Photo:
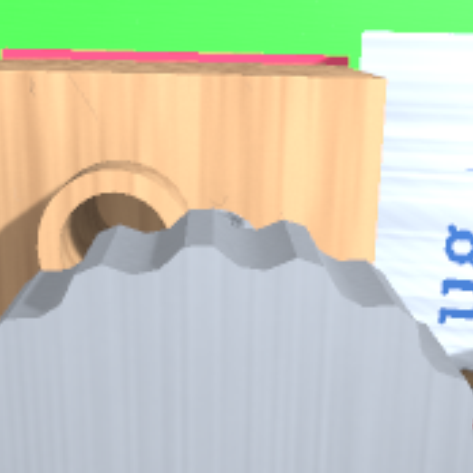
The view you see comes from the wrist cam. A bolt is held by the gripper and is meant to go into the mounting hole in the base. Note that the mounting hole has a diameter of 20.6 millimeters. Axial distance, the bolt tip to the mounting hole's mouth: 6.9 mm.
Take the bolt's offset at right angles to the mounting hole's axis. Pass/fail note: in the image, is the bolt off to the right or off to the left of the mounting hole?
Off to the right
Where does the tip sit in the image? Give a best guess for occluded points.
(212, 262)
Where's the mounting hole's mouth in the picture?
(115, 249)
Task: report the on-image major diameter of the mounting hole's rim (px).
114
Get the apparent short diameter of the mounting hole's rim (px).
109
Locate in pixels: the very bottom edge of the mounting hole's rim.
(117, 304)
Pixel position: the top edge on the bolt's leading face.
(212, 211)
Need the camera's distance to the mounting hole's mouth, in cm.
19.3 cm
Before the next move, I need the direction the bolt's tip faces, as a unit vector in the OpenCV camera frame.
[-0.02, -0.37, 0.93]
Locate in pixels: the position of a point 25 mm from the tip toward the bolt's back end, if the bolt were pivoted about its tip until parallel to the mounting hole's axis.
(212, 296)
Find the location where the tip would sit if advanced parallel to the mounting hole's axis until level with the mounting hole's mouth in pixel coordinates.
(212, 254)
